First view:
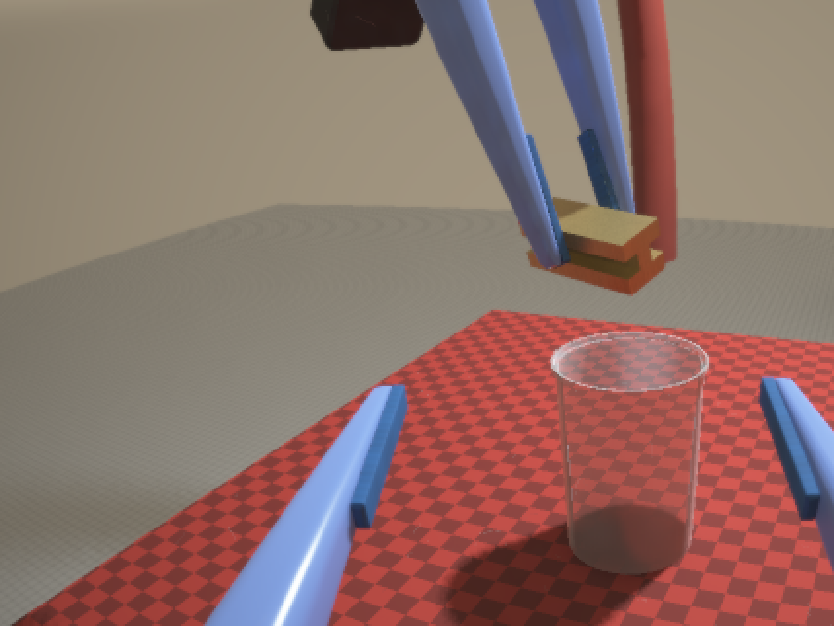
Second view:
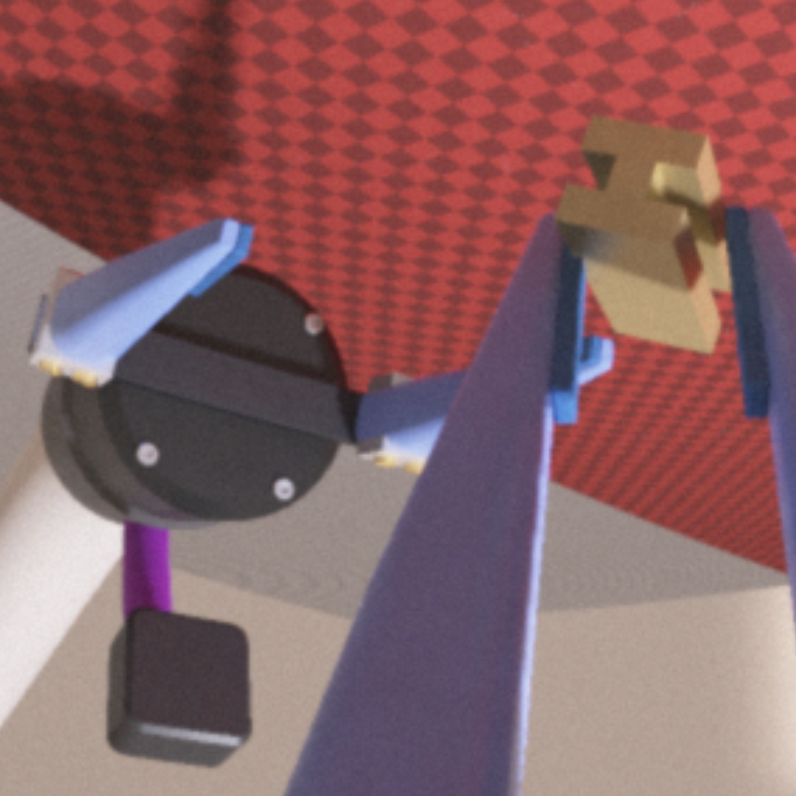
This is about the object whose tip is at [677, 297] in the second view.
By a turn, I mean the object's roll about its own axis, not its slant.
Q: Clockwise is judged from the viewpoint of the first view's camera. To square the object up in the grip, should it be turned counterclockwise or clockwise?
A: Clockwise
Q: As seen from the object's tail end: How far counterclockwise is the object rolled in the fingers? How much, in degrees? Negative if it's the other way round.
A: -18.0
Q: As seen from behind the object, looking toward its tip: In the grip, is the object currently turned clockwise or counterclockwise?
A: Clockwise
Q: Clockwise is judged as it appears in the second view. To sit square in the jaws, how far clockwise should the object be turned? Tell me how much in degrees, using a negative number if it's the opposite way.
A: -18.0
